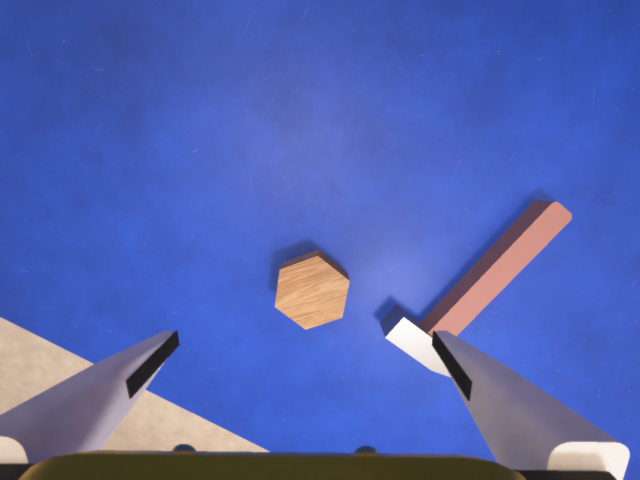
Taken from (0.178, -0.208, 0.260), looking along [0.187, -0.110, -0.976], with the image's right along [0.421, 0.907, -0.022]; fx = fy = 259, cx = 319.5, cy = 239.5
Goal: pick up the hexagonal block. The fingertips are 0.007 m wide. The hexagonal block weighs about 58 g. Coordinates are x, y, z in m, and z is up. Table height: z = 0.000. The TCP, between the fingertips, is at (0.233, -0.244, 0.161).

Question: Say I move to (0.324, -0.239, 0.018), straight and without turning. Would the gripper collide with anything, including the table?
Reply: Yes

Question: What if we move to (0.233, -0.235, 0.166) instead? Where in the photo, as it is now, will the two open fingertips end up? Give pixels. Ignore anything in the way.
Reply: (190, 336) and (458, 336)

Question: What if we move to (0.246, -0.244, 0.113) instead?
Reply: (232, 310) and (408, 309)

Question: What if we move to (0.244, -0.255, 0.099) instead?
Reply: (223, 304) and (384, 303)

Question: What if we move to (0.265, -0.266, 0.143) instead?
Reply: (194, 381) and (399, 382)

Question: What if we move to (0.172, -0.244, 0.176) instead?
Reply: (56, 213) and (386, 209)

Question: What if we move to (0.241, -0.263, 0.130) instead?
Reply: (187, 330) and (381, 330)

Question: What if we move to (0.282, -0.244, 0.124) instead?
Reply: (254, 367) and (435, 368)

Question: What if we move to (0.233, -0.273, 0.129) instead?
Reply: (166, 323) and (359, 323)
